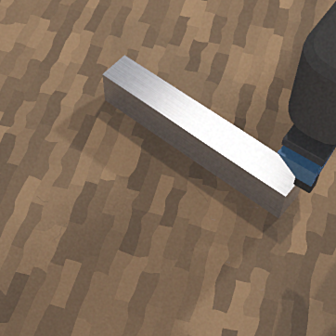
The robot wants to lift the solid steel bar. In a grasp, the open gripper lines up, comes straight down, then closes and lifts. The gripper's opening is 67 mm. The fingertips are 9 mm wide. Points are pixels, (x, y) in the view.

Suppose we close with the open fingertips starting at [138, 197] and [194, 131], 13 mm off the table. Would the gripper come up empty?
Yes
